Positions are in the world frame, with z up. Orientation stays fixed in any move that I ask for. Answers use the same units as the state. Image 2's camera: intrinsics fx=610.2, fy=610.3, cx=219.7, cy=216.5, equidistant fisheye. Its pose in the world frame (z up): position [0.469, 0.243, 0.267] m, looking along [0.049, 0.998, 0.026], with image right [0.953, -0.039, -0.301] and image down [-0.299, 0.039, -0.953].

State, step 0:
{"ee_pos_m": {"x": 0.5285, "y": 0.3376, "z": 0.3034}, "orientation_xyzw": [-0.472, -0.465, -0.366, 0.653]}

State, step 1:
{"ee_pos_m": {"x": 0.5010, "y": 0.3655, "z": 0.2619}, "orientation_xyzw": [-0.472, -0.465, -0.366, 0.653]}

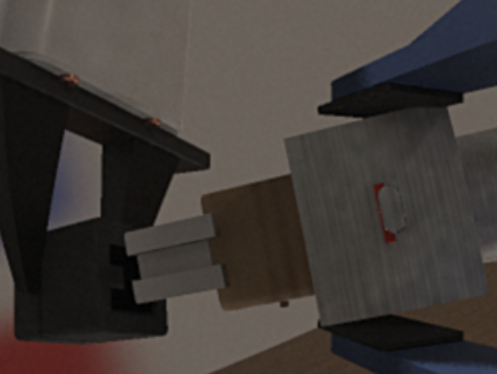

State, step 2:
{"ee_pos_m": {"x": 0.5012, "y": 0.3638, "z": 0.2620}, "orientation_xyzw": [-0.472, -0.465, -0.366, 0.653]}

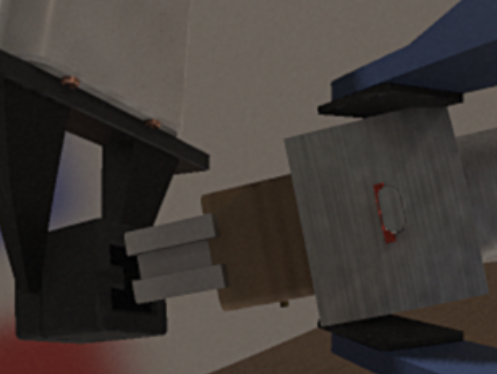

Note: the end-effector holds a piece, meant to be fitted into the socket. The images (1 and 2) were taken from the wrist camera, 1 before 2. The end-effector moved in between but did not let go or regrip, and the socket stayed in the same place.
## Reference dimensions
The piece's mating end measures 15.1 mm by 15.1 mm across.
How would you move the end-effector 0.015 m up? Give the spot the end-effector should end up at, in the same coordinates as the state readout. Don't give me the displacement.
{"x": 0.5012, "y": 0.3638, "z": 0.2770}
